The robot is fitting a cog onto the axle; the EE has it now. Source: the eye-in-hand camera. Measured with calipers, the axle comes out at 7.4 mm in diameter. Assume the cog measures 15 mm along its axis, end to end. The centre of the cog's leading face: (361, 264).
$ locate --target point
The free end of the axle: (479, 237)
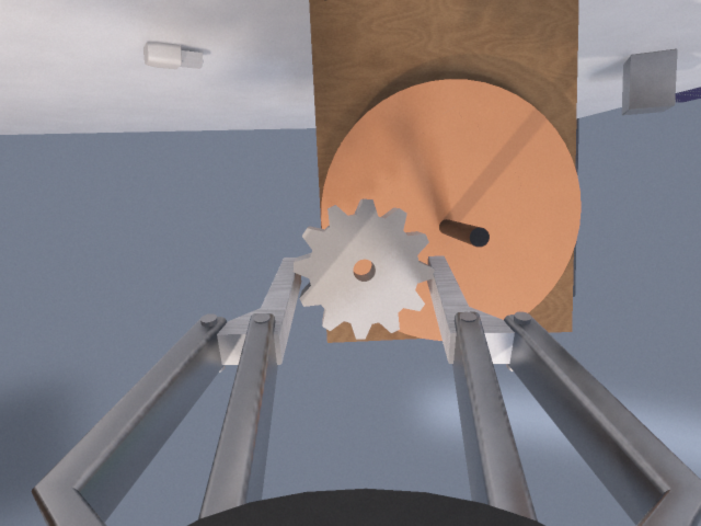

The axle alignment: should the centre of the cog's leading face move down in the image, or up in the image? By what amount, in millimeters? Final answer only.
10.0 mm up
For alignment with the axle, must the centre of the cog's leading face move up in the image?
yes
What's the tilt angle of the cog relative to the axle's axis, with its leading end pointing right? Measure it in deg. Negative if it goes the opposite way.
-2
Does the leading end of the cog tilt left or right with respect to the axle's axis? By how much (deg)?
2 deg left
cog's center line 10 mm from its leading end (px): (363, 268)
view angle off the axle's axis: 16 deg
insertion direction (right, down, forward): [-0.01, -0.14, 0.99]
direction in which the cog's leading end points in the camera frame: [-0.04, -0.13, 0.99]
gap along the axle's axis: 1.1 mm
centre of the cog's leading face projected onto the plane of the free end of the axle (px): (361, 264)
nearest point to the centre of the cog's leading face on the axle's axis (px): (480, 237)
